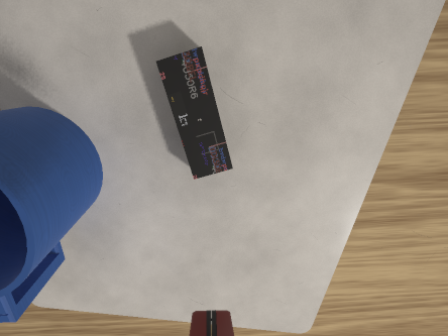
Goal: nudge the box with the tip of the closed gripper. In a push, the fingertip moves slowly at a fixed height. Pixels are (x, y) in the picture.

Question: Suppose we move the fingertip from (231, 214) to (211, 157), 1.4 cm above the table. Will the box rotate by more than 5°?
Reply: No

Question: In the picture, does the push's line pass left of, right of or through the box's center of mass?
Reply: Through it
